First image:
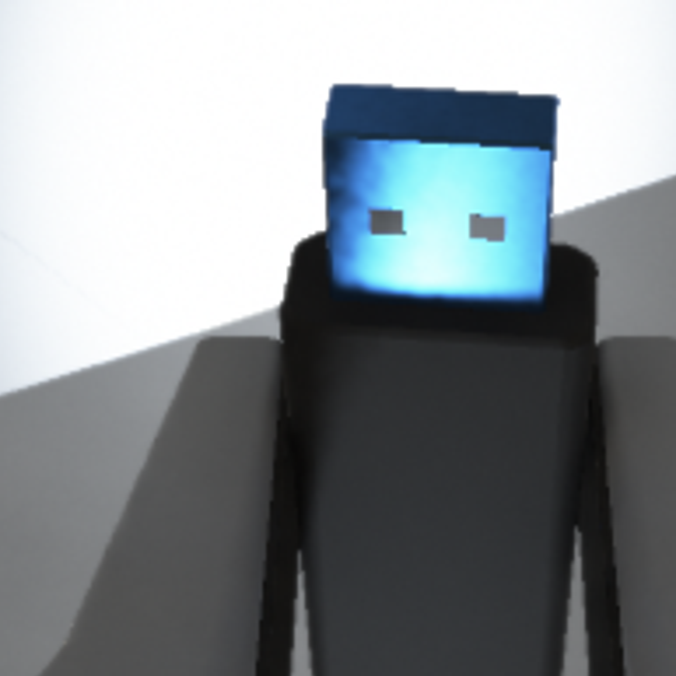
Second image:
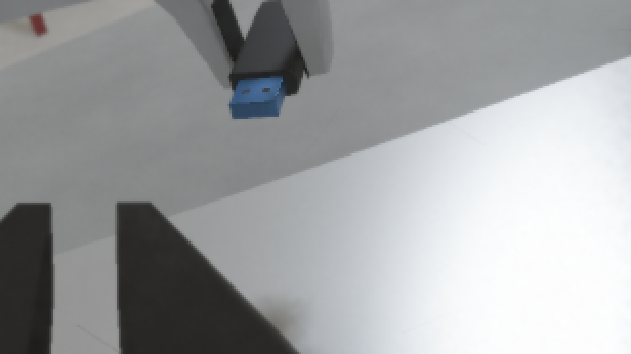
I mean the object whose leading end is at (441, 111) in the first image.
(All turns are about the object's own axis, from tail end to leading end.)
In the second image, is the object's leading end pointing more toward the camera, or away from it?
Toward
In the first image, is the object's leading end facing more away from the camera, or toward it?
Toward
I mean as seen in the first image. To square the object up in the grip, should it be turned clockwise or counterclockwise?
Counterclockwise
